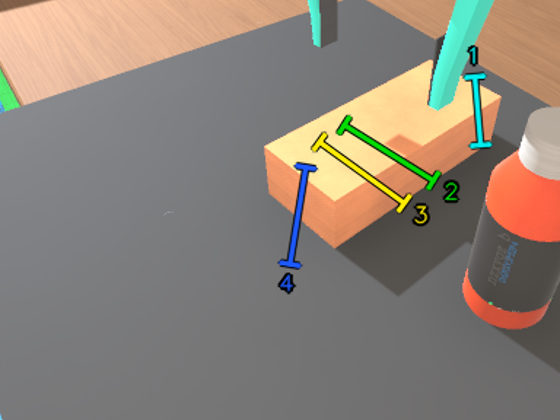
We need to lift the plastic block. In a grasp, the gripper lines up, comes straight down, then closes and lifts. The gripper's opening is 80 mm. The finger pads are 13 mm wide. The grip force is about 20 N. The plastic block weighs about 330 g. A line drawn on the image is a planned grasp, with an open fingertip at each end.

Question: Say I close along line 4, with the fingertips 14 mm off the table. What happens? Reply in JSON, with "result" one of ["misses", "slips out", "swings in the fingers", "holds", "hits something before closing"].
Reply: {"result": "hits something before closing"}
